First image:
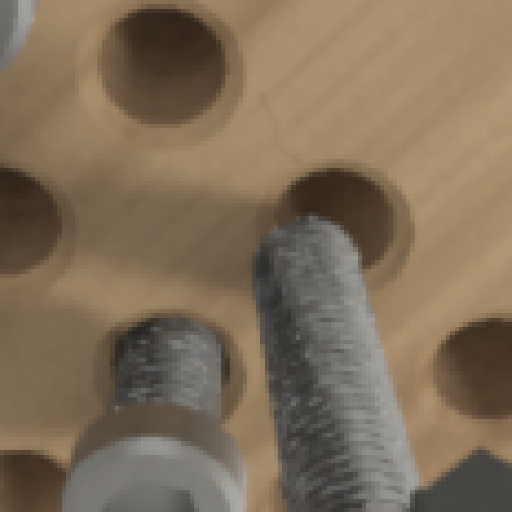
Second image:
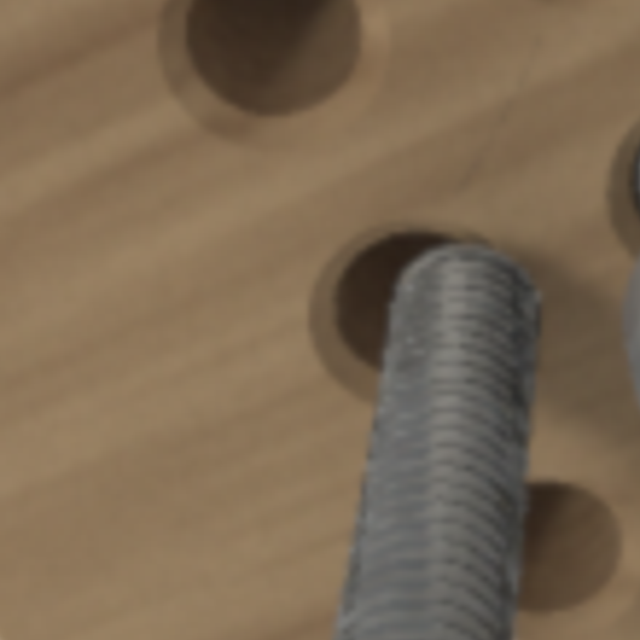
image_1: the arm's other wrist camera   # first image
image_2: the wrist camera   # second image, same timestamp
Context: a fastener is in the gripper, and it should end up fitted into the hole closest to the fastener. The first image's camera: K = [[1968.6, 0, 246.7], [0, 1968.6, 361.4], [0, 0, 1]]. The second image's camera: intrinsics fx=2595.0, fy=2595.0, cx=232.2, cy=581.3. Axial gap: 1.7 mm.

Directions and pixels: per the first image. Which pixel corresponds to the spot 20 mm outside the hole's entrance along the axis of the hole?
(335, 324)
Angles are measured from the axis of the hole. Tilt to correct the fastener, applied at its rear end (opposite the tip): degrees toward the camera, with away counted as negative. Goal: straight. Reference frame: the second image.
2°
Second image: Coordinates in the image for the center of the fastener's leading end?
(468, 306)
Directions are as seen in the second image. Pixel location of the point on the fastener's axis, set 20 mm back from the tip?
(450, 442)
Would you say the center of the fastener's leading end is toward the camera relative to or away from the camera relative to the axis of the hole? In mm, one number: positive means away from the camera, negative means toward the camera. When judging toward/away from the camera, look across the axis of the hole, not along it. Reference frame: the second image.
-1.5
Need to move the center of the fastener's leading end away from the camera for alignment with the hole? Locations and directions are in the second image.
Yes
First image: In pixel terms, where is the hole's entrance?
(333, 233)
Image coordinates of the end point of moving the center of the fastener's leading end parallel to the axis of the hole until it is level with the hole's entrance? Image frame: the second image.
(467, 296)
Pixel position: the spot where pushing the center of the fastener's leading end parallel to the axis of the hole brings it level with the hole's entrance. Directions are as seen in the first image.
(304, 258)
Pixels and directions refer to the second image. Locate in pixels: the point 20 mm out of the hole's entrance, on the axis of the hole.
(423, 443)
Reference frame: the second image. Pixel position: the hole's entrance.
(417, 317)
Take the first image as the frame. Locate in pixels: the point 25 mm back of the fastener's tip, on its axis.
(325, 368)
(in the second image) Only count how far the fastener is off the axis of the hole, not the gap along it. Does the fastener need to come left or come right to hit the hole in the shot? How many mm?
Left, 4.1 mm
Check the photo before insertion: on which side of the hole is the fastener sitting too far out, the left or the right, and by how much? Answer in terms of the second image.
The right, 4.1 mm
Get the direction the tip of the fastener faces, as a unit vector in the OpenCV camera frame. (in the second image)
[0.14, -0.58, 0.80]
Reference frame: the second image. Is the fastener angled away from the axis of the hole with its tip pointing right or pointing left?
Right
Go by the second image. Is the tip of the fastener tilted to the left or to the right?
The tip is tilted to the right.
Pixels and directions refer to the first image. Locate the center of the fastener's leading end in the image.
(304, 265)
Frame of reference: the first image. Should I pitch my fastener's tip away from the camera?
No.
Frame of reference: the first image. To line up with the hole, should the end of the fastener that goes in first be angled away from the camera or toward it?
toward
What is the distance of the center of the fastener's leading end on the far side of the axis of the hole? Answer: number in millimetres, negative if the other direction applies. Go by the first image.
+3.0
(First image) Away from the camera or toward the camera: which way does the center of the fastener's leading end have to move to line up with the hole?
Toward
